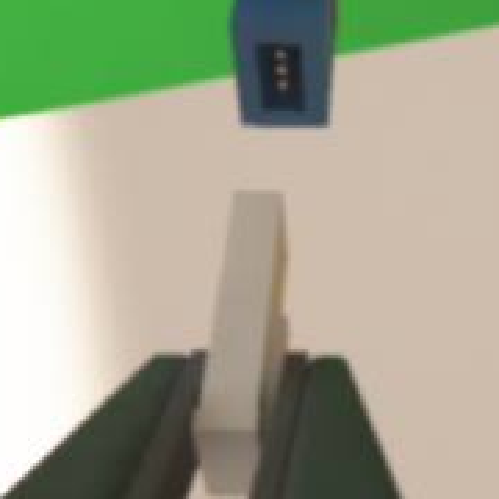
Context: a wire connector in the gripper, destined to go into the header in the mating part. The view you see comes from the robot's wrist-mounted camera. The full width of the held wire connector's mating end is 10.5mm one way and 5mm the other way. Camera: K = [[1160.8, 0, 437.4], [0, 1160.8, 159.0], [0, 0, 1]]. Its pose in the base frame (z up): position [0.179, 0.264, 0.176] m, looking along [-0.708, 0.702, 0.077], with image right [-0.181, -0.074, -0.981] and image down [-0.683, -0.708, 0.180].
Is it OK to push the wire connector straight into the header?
Yes. It's lined up and straight, so slide it straight in.

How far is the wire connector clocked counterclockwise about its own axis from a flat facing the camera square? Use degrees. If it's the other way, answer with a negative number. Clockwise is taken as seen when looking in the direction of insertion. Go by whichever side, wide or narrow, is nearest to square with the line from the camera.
+9

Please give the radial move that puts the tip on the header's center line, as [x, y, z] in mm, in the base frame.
[0.0, 0.0, 0.0]

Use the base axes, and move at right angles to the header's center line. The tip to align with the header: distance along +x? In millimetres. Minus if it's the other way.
0

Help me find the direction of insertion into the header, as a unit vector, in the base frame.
[0.00, 1.00, -0.07]
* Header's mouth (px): [280, 78]
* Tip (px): [262, 222]
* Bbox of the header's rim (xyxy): [254, 43, 305, 111]
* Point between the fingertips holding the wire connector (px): [251, 382]
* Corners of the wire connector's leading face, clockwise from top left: [233, 188], [282, 189], [288, 253], [242, 252]
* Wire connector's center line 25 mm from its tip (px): [235, 427]
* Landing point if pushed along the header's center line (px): [280, 78]
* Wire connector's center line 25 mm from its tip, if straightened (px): [235, 427]
